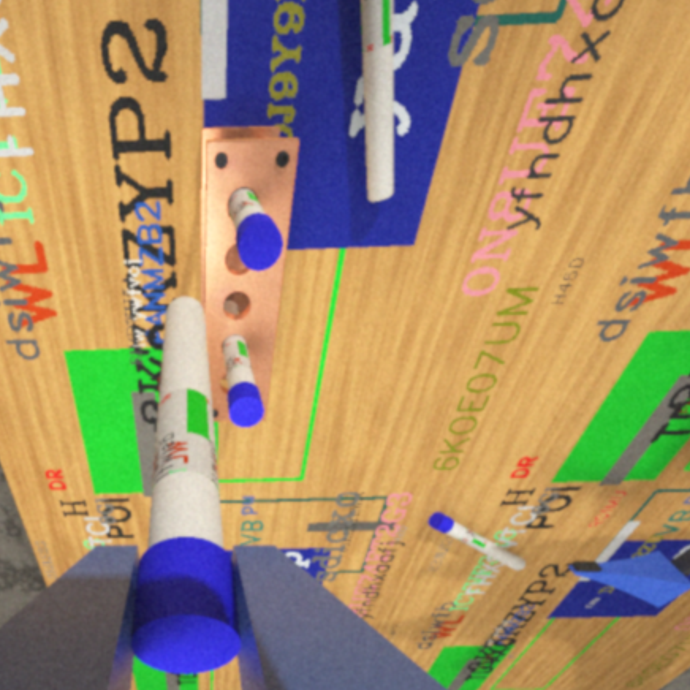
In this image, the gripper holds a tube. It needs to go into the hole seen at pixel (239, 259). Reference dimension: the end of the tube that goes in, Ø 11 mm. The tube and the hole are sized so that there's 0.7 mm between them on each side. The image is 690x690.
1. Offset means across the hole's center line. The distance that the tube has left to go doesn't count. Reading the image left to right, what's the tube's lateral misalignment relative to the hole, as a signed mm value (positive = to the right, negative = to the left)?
-22.9 mm
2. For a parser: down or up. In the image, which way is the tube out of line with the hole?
up
